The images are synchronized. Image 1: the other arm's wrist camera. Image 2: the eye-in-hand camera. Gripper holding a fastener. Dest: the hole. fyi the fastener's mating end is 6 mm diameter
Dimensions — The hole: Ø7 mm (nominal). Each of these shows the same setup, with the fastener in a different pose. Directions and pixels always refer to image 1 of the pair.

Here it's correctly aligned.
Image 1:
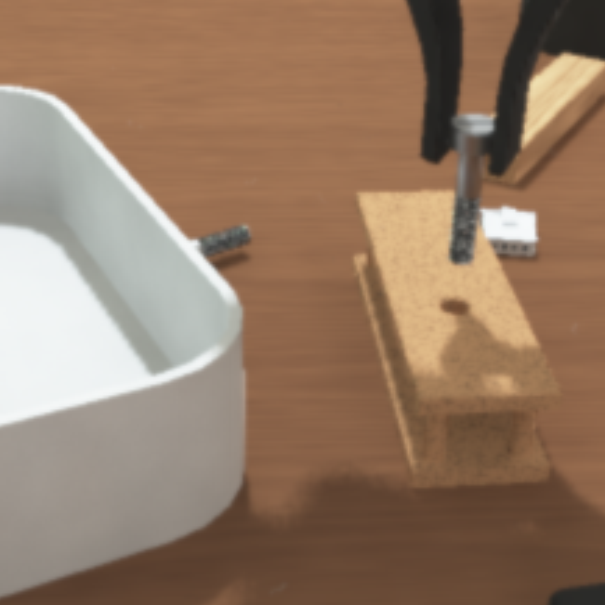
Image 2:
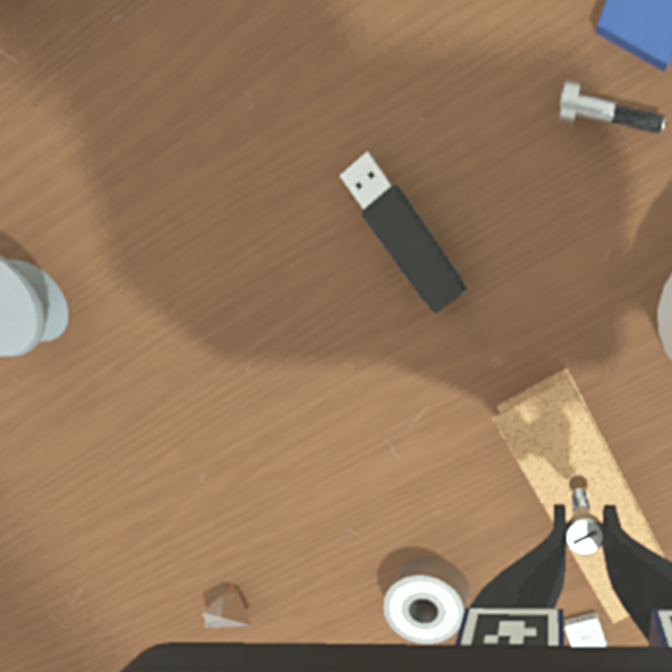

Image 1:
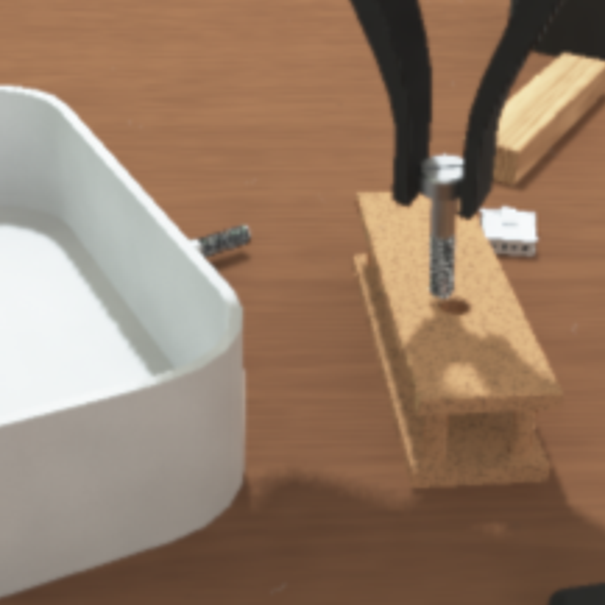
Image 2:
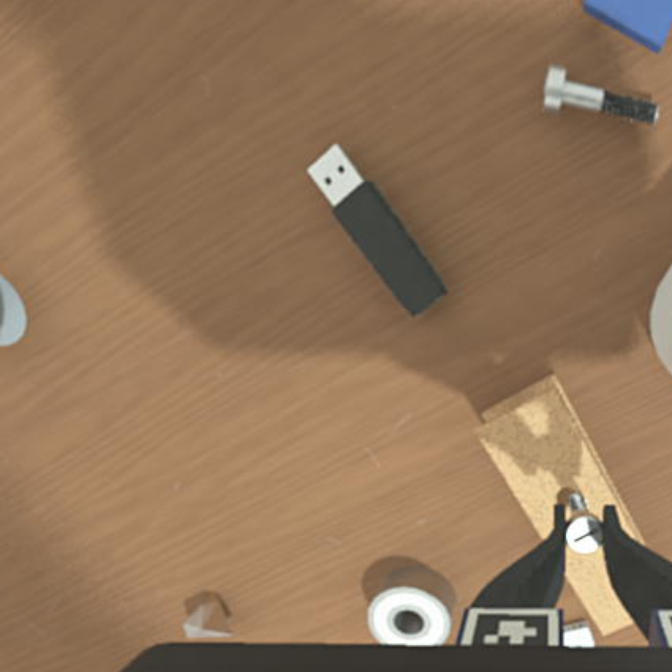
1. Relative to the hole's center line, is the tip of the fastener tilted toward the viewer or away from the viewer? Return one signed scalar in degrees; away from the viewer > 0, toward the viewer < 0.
6
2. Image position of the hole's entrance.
(455, 305)

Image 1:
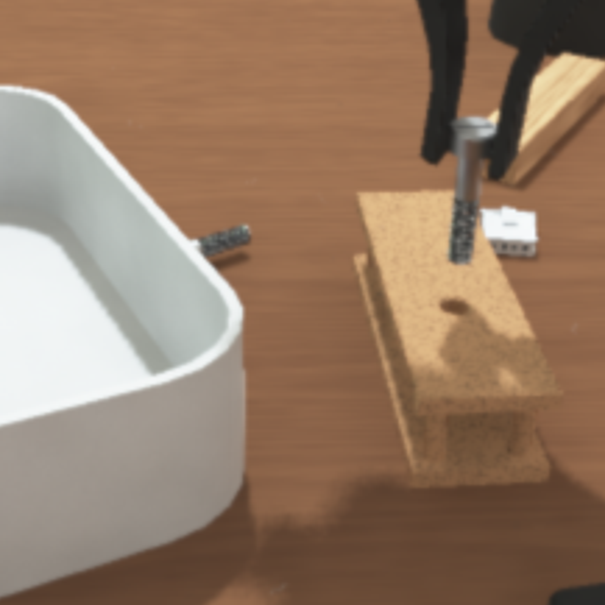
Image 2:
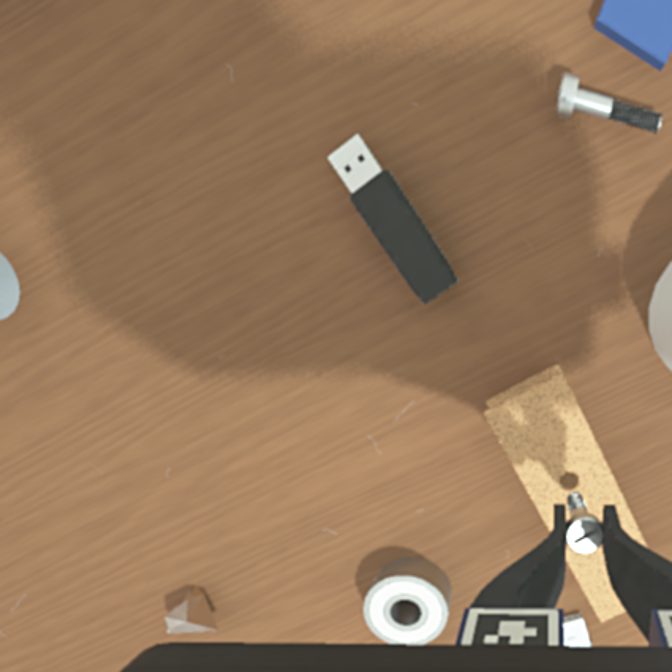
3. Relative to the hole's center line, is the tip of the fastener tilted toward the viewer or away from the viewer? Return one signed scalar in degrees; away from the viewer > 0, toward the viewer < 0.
2
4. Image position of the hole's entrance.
(455, 305)

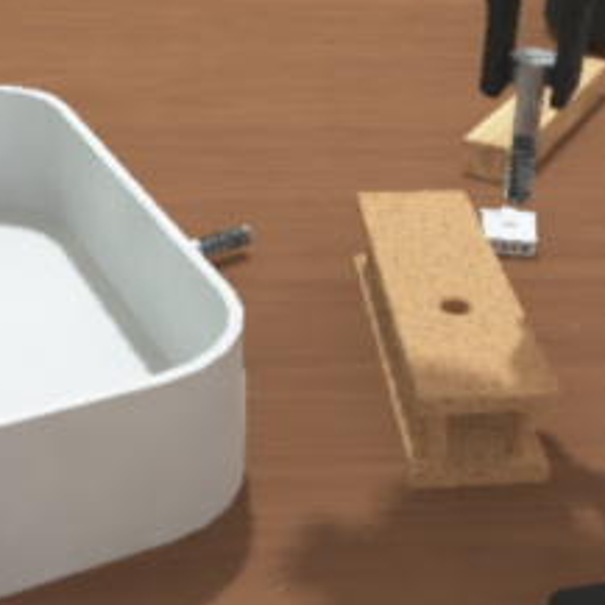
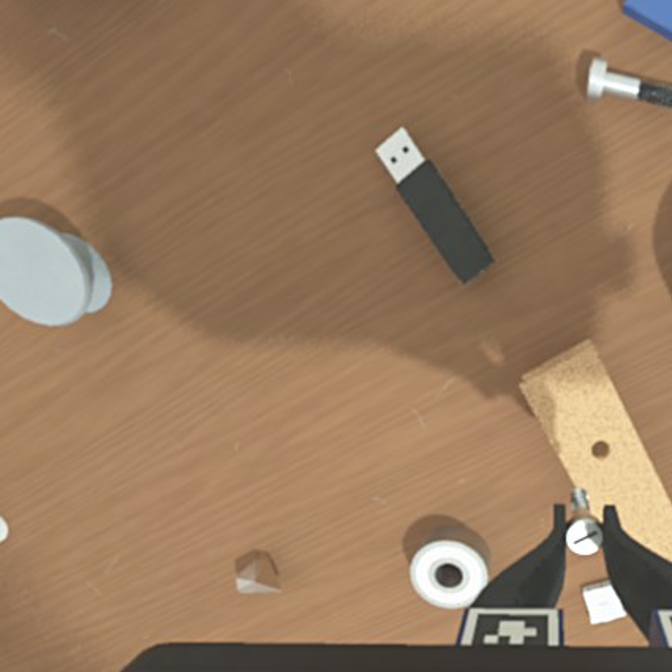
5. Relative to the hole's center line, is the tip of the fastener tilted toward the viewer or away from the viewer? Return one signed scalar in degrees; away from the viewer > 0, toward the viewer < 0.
-1
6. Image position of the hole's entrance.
(455, 305)
